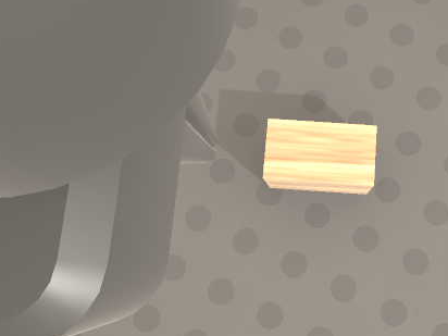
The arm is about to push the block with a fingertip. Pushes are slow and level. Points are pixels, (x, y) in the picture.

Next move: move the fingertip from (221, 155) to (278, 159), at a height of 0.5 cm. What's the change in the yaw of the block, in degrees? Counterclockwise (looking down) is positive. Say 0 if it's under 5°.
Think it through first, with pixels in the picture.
In the picture, it goes mostly right.
The center of mass is at (320, 158).
The push's line passes through the center of mass.
Pushing right, through the center of mass, slides it with almost no turn.
Answer: 0
